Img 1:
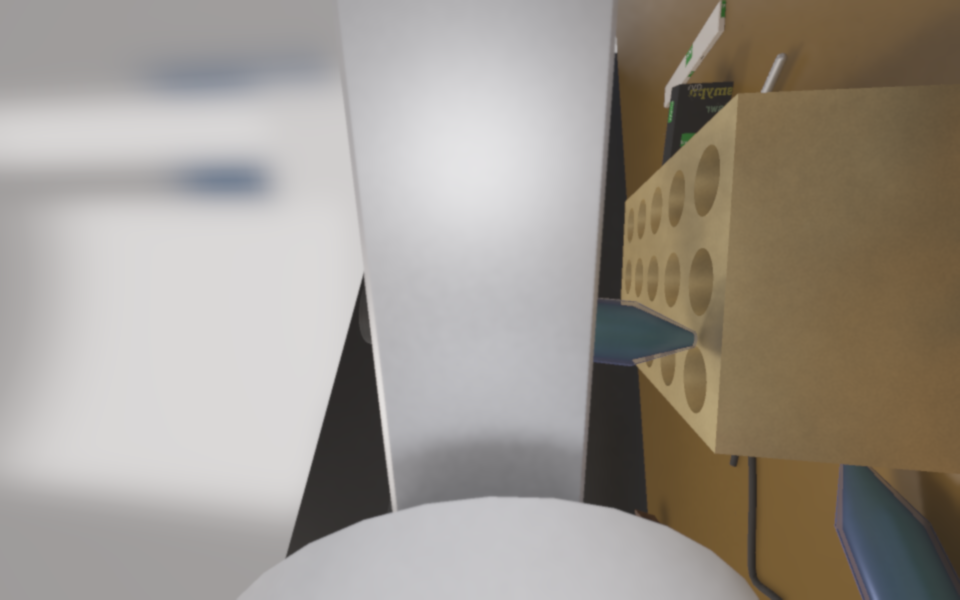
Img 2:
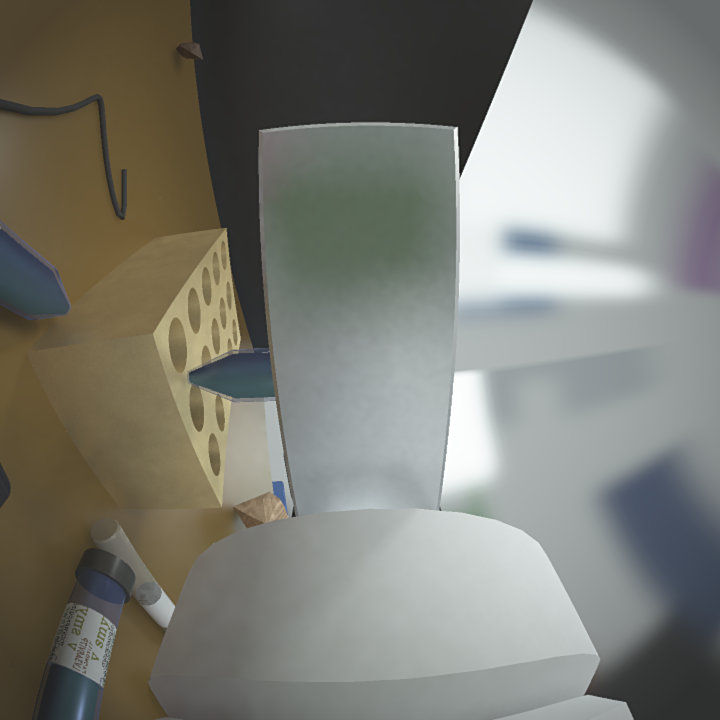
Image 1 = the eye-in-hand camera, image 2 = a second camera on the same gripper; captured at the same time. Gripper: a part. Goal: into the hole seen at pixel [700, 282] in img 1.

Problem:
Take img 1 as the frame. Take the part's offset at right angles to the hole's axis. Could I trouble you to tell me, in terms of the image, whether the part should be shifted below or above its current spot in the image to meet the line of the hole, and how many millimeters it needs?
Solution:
Above, 19.6 mm
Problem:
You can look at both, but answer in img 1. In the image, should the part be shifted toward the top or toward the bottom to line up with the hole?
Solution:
Toward the top
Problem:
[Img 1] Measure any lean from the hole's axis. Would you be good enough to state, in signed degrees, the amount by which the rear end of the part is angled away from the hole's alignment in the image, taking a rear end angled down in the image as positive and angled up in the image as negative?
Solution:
-3°
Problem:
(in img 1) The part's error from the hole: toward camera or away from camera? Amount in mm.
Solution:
Toward camera, 1.6 mm.
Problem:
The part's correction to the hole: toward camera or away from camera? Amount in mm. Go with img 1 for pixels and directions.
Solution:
Away from camera, 1.6 mm.
